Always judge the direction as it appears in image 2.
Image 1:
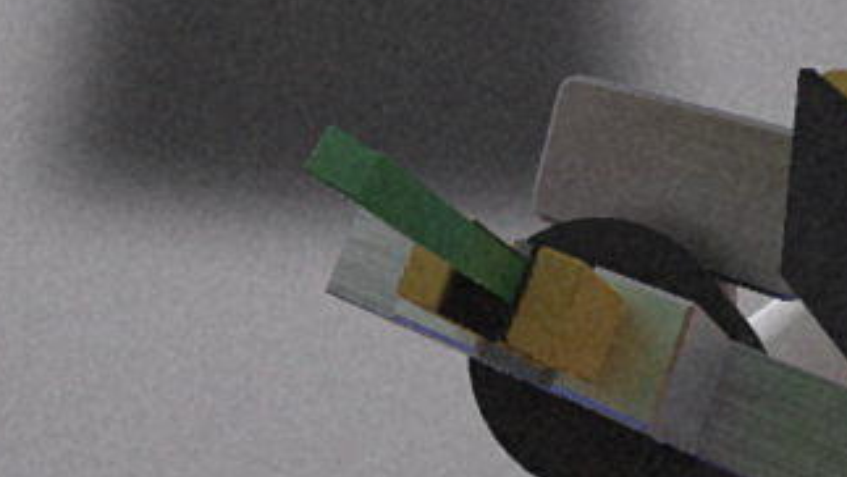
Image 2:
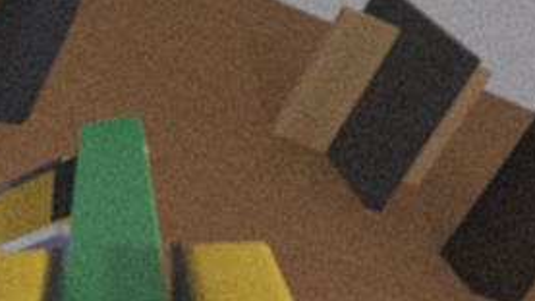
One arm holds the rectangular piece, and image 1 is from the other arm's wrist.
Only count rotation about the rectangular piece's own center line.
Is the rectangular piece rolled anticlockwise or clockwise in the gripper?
anticlockwise

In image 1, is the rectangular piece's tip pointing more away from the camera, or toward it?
toward
